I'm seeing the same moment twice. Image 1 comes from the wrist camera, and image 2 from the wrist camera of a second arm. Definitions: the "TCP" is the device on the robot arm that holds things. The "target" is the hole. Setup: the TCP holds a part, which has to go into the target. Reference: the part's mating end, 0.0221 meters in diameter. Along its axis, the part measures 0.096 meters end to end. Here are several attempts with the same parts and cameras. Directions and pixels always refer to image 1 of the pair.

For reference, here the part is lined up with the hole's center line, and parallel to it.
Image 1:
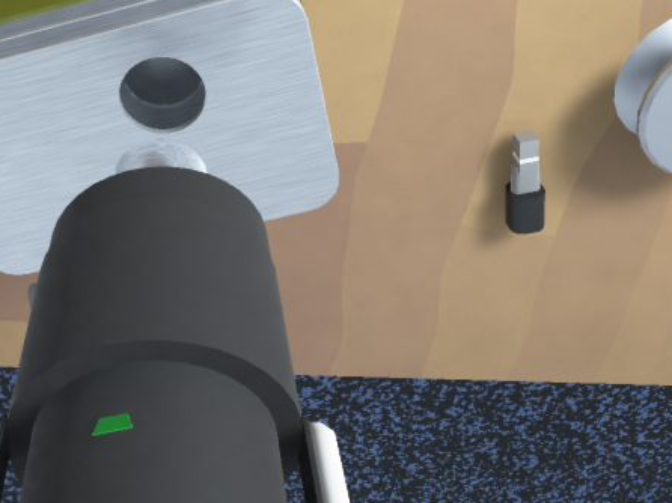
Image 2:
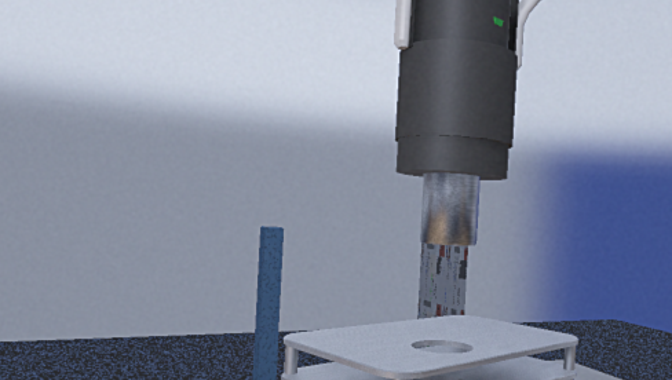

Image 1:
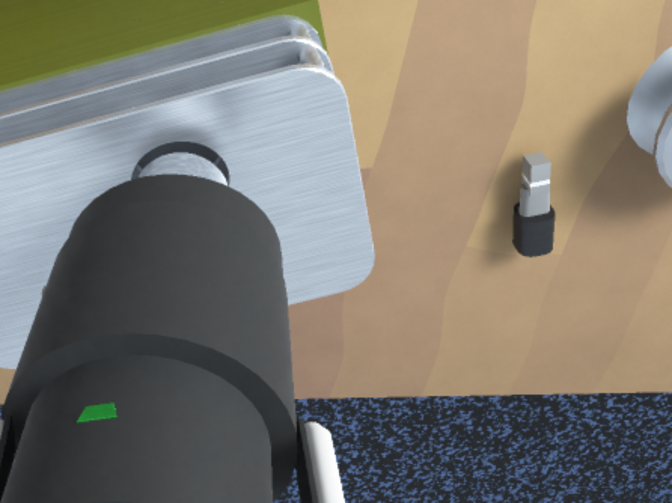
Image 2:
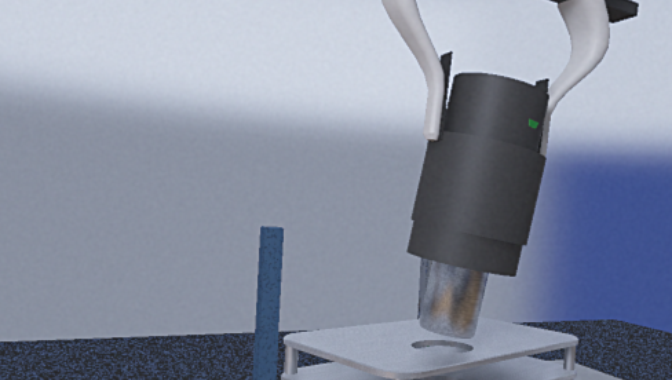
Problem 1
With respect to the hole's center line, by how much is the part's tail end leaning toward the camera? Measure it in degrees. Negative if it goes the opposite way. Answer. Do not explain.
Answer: +6
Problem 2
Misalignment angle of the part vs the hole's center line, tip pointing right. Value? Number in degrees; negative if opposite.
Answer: +7
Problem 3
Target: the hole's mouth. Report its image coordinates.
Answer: [180, 182]

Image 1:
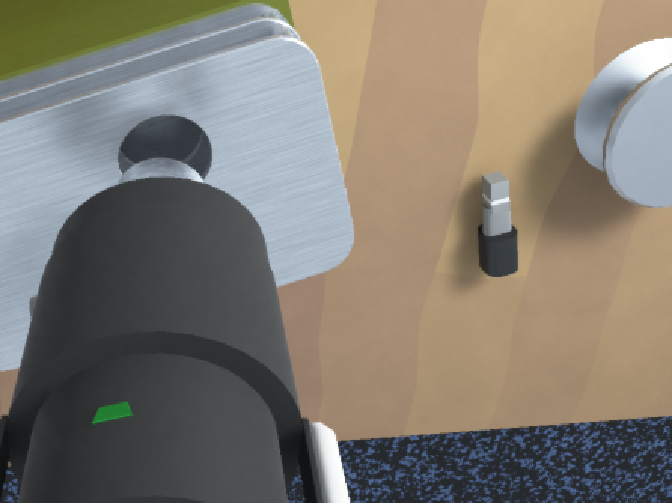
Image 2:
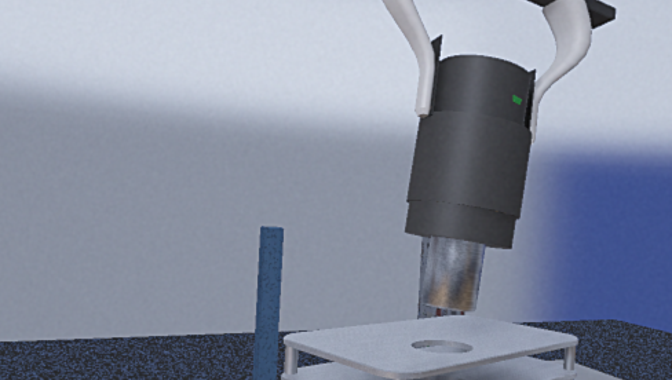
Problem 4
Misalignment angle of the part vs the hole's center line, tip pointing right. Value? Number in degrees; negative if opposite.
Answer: +7
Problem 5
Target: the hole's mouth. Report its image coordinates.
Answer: [165, 158]

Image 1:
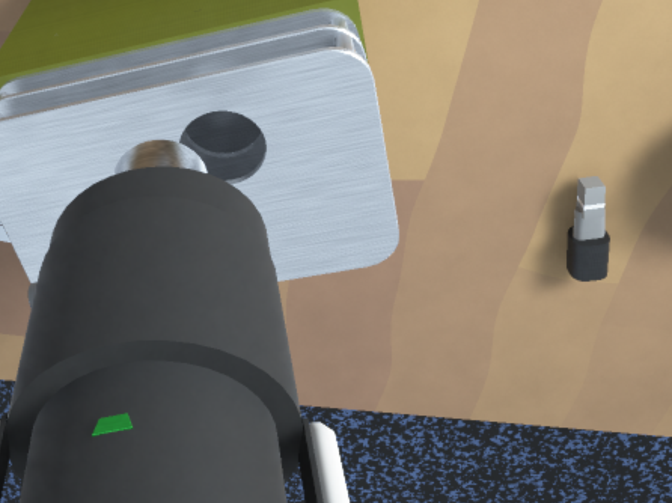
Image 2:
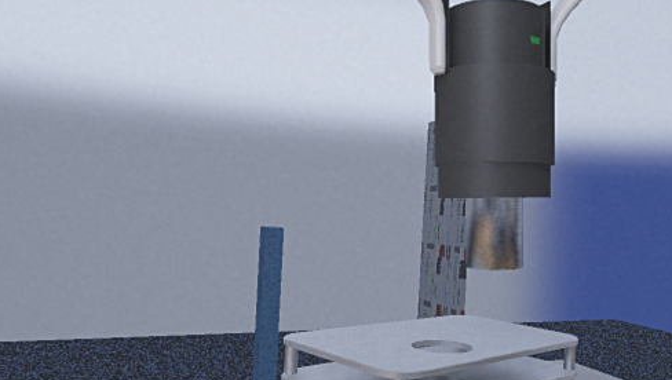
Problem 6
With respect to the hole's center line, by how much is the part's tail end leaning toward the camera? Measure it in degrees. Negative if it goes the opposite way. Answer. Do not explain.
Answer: 0
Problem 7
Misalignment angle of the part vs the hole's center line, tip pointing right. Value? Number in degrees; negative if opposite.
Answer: -4
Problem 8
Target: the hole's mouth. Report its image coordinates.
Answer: [222, 149]

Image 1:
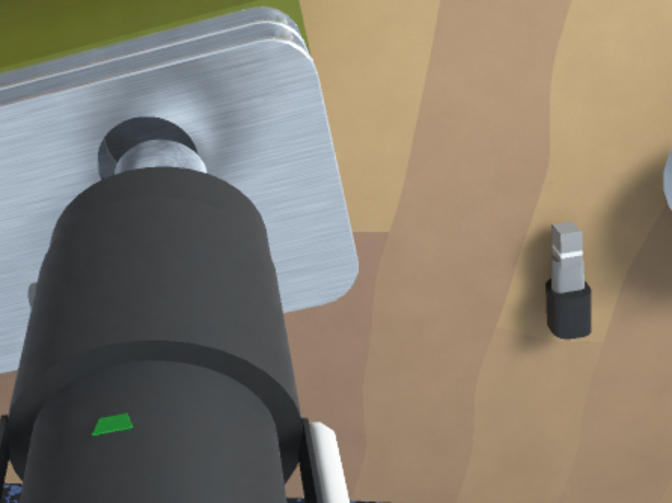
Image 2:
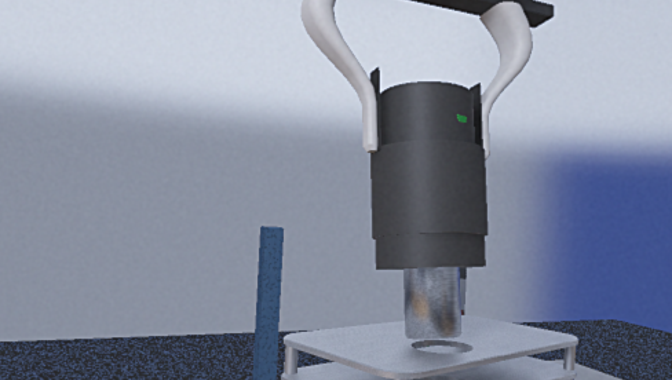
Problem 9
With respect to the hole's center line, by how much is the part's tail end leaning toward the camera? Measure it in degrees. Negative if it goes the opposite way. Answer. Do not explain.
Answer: -7
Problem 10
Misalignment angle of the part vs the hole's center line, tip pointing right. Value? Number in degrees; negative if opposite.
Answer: -2
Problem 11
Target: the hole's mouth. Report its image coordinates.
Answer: [147, 163]

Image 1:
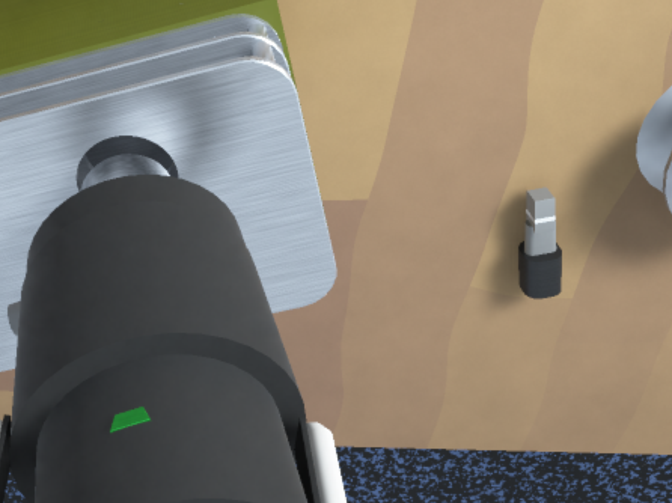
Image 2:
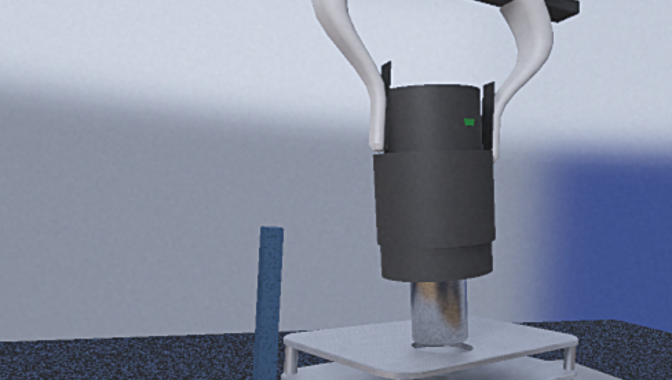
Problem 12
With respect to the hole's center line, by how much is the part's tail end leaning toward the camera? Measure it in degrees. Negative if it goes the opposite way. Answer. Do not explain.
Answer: +2
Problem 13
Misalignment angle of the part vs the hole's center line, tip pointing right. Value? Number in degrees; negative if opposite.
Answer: -7
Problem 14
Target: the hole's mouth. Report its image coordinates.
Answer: [127, 179]
